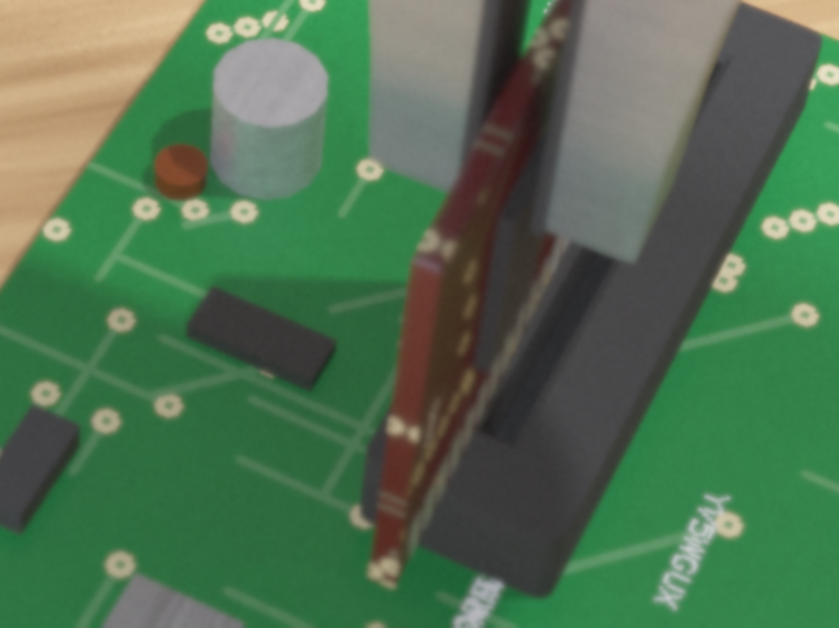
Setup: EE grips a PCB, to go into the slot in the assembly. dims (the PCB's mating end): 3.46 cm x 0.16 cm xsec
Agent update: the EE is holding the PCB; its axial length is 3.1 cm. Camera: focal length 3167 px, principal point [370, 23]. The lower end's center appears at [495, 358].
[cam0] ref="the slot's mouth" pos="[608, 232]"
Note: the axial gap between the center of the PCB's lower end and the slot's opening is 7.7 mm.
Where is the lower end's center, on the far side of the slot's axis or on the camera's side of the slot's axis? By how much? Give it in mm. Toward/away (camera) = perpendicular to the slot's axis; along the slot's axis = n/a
Camera's side, 17 mm
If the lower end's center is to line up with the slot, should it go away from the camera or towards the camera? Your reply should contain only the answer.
Away
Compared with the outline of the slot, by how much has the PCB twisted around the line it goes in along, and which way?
Anticlockwise, 2°.
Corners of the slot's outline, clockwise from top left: [692, 46], [723, 58], [513, 439], [480, 425]
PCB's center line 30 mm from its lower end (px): [552, 36]
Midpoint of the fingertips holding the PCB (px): [519, 181]
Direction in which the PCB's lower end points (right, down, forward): [-0.07, 0.65, 0.76]
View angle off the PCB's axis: 35°
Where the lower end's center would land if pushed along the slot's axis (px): [483, 429]
